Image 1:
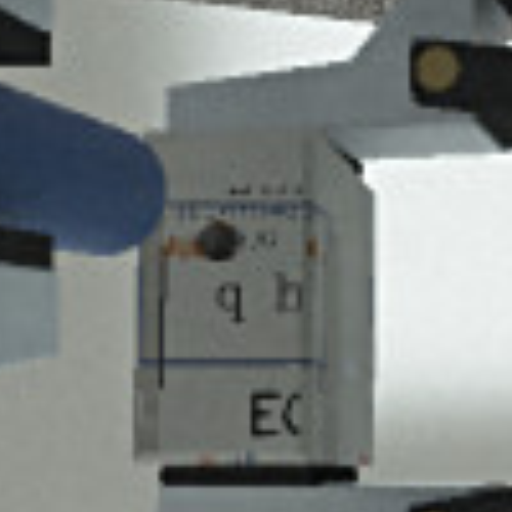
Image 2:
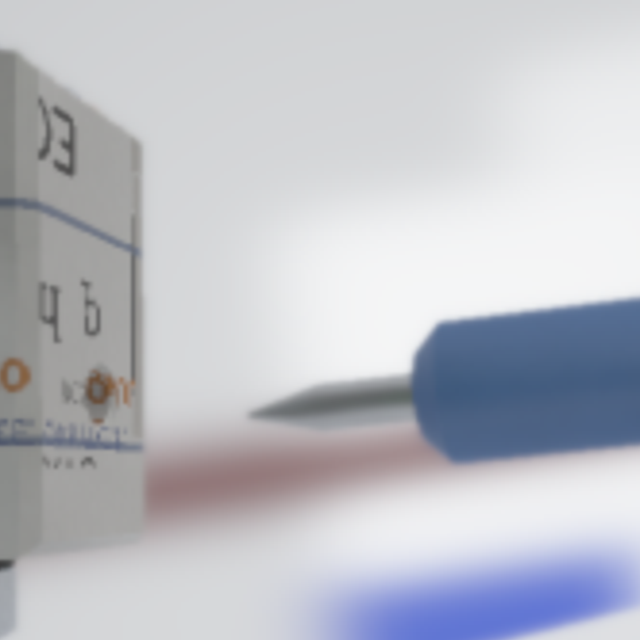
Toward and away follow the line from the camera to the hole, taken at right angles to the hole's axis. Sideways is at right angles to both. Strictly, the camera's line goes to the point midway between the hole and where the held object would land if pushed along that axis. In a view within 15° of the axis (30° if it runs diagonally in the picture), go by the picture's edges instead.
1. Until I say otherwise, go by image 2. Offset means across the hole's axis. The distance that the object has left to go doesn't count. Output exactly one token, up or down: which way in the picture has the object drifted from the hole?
down
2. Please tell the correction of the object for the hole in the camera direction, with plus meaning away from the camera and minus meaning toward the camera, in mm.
-1.6 mm
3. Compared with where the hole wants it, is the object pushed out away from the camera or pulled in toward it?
Pushed out
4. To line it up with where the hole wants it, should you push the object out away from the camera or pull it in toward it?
Pull in
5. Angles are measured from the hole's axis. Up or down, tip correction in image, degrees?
Up 6°
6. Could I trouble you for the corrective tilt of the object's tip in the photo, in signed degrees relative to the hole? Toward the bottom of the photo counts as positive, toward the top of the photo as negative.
-6°
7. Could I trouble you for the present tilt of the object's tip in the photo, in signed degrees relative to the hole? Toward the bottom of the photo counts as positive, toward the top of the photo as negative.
+6°
